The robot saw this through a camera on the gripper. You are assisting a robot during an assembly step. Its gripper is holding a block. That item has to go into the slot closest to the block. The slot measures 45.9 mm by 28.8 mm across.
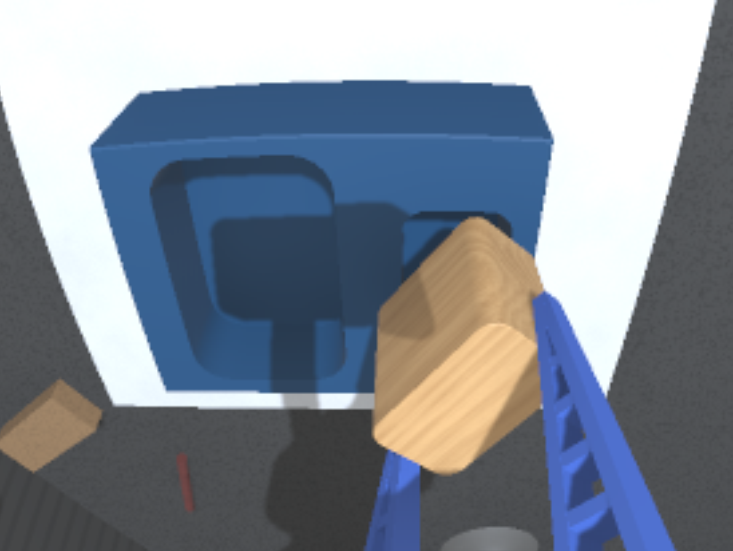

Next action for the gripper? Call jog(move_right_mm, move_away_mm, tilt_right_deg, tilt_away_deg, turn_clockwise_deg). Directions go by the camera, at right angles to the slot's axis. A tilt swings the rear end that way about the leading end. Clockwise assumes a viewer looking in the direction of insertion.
jog(-0.2, 1.1, -1, 5, -38)
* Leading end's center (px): (455, 290)
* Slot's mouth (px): (454, 282)
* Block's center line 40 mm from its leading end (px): (467, 391)
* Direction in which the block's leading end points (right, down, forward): [-0.08, -0.63, 0.78]
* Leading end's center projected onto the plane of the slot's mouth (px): (454, 279)
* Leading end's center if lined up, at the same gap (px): (455, 293)
